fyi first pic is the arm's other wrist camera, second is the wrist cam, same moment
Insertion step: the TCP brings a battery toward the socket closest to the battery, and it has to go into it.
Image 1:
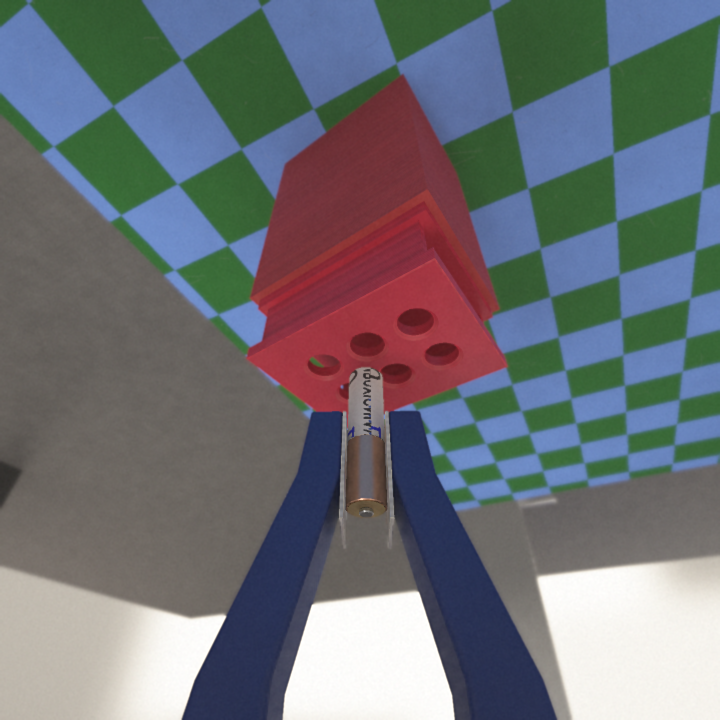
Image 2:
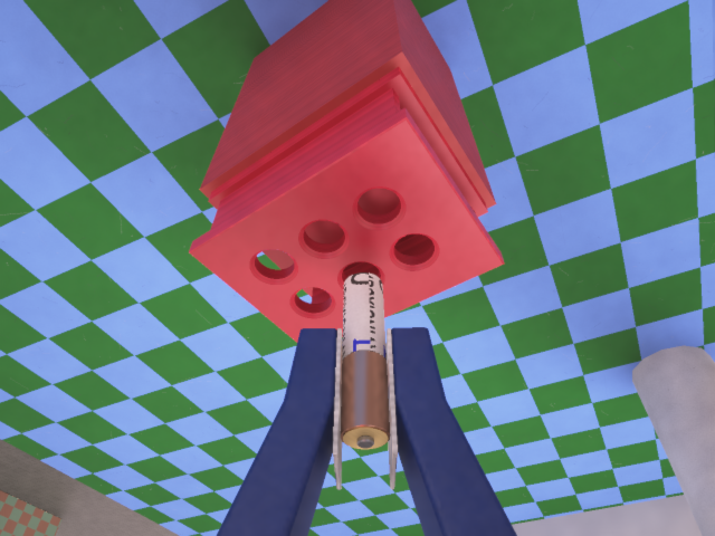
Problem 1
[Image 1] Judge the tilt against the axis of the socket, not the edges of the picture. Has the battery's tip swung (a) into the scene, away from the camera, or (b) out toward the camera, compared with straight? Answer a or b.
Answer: a
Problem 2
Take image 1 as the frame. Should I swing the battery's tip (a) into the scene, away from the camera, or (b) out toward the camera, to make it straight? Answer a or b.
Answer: b
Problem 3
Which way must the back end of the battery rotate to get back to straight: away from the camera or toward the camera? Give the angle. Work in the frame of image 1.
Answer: Away from the camera, 3°
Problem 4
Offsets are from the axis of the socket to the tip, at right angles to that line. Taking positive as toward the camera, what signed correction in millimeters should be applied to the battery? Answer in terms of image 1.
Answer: +5.4 mm
